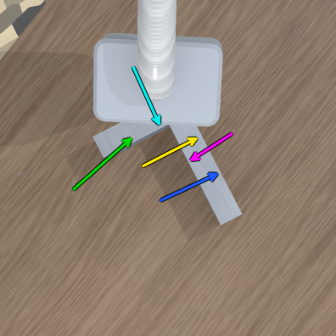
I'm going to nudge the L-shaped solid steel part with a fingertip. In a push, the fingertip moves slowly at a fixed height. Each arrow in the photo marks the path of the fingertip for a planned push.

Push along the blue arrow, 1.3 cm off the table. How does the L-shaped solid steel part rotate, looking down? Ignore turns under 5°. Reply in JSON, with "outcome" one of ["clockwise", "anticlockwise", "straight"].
{"outcome": "anticlockwise"}
